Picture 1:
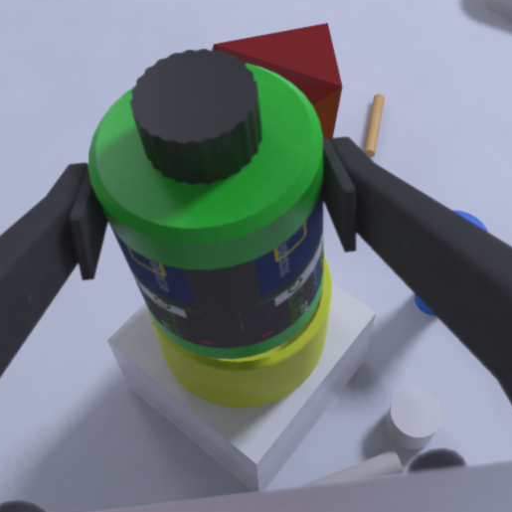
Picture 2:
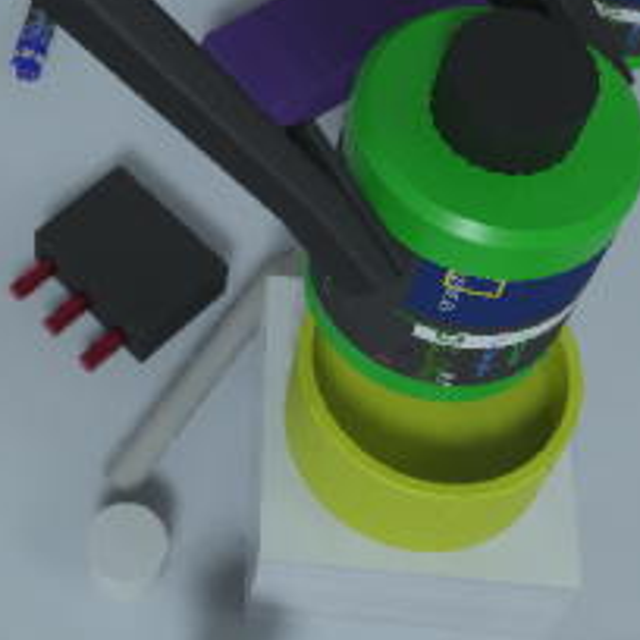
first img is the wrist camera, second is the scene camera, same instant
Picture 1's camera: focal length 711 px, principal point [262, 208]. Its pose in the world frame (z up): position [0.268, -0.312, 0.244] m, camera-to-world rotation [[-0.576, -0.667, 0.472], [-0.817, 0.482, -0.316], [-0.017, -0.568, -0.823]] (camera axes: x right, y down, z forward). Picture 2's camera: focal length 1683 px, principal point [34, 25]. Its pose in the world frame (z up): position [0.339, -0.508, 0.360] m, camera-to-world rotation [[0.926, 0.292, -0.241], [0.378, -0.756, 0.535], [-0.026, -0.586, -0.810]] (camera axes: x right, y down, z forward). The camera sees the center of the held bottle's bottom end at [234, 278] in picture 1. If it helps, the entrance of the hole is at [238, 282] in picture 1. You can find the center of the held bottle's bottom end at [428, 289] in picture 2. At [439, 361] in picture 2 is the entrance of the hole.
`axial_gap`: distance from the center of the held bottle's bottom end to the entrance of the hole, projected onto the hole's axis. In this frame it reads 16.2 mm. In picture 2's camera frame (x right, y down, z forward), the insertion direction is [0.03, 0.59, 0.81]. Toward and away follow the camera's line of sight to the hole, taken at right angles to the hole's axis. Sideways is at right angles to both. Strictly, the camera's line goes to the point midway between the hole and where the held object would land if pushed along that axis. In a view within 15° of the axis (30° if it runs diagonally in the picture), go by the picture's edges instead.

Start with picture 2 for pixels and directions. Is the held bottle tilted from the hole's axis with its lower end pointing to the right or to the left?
left

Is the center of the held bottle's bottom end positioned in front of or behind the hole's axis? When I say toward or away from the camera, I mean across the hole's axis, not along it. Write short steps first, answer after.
Picture 2: lower end at [428, 289], hole at [439, 361]
Picture 1: lower end at [234, 278], hole at [238, 282]
Let g be the gap along the axis, d the offset away from picture 2's camera, and s the offset to the right in picture 2
s ≈ -6.4 mm
In picture 2 it looks 11.0 mm out along the axis: 0.45 g + 0.89 d + 0.02 s = 11.0
In picture 1 it looks 1.2 mm out along the axis: 0.48 g - 0.38 d + 0.79 s = 1.2
Solving: g = 16.4 mm, d = 4.2 mm
=> behind

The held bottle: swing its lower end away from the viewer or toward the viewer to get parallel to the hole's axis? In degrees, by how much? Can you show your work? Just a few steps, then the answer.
If it were straight, the held bottle would be seen about 29° from end-on
It's seen about 32° from end-on
Its rear end leans 32 - 29 = 3° away from the viewer, so its lower end points toward the viewer
=> away, 3°
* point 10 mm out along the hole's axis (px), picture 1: [237, 264]
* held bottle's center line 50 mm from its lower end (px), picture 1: [207, 155]
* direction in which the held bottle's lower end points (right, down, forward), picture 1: [0.08, 0.57, 0.82]
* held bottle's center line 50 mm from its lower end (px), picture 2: [494, 134]
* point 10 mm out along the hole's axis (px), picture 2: [449, 338]
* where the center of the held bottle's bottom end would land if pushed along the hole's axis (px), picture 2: [414, 329]
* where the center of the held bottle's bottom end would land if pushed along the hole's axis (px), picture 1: [237, 306]

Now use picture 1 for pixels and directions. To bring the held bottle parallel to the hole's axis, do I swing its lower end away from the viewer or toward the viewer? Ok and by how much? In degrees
0°
